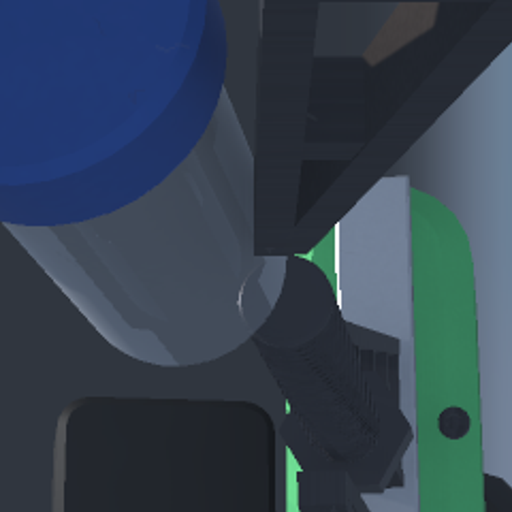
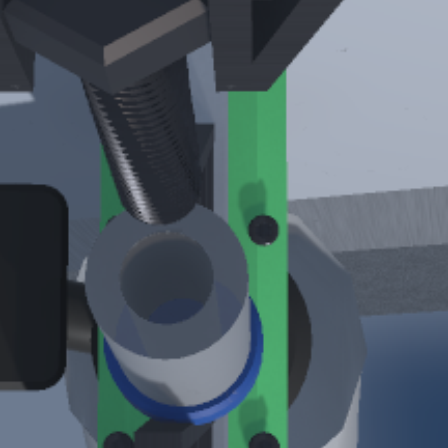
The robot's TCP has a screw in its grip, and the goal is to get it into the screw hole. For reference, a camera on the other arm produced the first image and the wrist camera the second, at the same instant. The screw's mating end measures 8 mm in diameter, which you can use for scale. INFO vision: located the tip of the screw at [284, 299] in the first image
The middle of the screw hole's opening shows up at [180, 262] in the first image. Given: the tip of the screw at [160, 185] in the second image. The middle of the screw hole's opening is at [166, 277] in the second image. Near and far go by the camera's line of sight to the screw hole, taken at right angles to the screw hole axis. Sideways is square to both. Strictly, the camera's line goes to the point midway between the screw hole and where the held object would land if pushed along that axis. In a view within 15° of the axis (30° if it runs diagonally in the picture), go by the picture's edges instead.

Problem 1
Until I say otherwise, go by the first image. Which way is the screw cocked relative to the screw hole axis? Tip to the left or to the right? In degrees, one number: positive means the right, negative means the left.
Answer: 0

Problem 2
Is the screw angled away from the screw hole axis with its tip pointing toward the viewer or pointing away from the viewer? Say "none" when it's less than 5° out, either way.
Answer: none

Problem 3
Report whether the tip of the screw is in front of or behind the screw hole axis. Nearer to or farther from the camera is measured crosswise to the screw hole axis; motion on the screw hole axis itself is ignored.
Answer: in front

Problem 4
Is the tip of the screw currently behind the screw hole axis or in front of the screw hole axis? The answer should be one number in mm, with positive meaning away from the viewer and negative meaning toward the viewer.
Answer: -3.1

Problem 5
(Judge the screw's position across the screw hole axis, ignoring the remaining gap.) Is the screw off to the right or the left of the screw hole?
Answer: It's off to the right.

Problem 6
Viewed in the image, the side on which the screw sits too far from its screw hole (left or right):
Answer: Right
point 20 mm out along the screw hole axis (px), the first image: [224, 333]
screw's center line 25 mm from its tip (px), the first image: [319, 374]
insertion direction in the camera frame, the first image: [-0.16, -0.27, -0.95]
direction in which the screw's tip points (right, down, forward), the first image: [-0.16, -0.27, -0.95]
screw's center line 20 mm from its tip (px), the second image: [145, 122]
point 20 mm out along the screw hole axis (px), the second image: [153, 230]
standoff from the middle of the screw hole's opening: 10.3 mm
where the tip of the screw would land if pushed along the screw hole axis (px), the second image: [166, 212]
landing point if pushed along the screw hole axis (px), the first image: [266, 260]
